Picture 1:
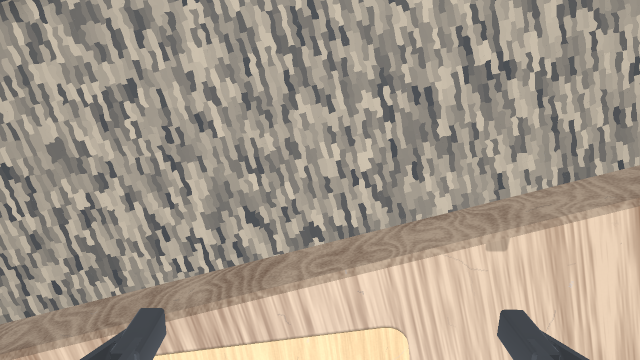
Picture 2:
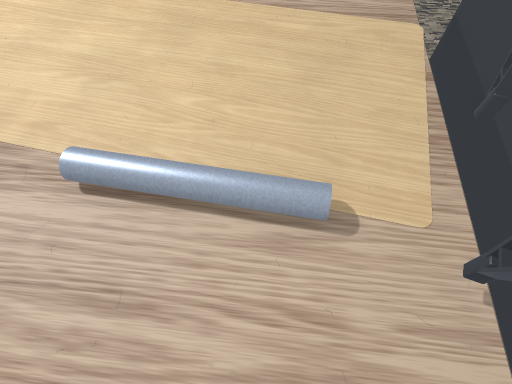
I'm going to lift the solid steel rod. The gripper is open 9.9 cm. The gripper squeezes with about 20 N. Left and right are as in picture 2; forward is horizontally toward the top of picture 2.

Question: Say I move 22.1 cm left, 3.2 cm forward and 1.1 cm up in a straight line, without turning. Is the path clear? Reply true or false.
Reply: true
